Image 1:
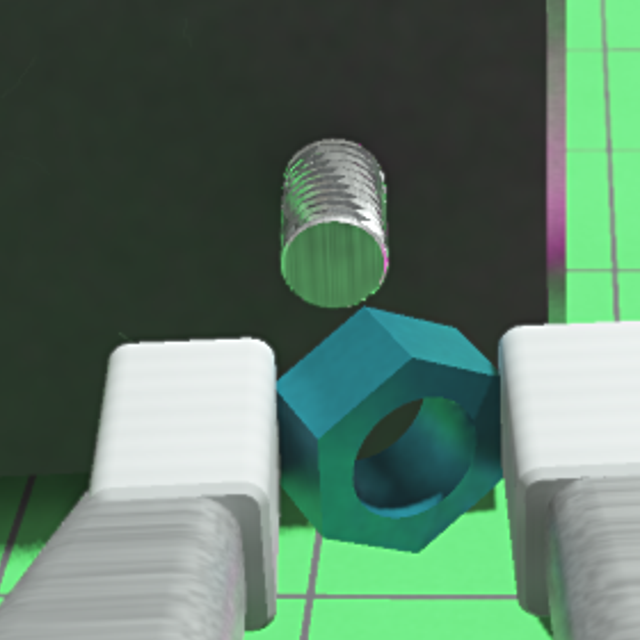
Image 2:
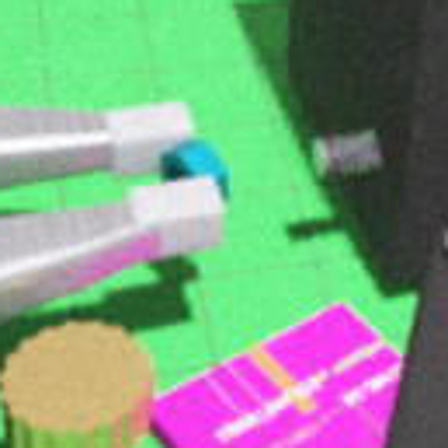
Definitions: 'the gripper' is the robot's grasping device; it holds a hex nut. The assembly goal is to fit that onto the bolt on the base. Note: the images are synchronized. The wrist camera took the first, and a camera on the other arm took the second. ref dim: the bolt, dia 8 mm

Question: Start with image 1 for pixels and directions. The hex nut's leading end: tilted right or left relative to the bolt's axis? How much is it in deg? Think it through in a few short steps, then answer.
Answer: Leading end at (365, 402)
10 mm back along its center line: (439, 485)
If it were straight, that would be at (368, 496)
The difference has a component of 72.2 px right
At about 16.73 px/mm, that's 72.2 / 16.73 = 4.3 mm
Its tail end leans asin(4.3 / 10) = 25° that way, so its leading end points left
=> Left, 25°

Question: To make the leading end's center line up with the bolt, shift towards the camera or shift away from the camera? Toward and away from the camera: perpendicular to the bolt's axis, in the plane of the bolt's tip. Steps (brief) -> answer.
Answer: Image 1: leading end at (365, 402), bolt at (334, 264)
Image 2: leading end at (208, 170), bolt at (317, 157)
Let g be the gap along the axis, d the offset away from image 1's camera, and s the offset to the right in image 1
s ≈ 2.0 mm
In image 1 it looks 8.8 mm out along the axis: 0.51 g + 0.86 d - 0.01 s = 8.8
In image 2 it looks 21.0 mm out along the axis: 0.97 g + 0.17 d - 0.19 s = 21.0
Solving: g = 22.6 mm, d = -3.1 mm
=> Away

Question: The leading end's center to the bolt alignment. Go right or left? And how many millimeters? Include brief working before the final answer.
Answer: Leading end at (365, 402), bolt at (334, 264)
Gap along the axis ≈ 22.6 mm
Pushed straight on, it lands at (361, 226)
Its miss has a component of 27.7 px right
Scale that way ≈ 13.9 px/mm
Offset = 27.7 / 13.9 = 2.0 mm
=> Left, 2.0 mm
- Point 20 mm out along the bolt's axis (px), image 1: (335, 420)
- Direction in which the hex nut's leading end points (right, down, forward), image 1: [-0.49, -0.41, 0.77]
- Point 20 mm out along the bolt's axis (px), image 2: (219, 173)
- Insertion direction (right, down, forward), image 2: [0.90, -0.12, 0.41]
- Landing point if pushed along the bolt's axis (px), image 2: (321, 152)
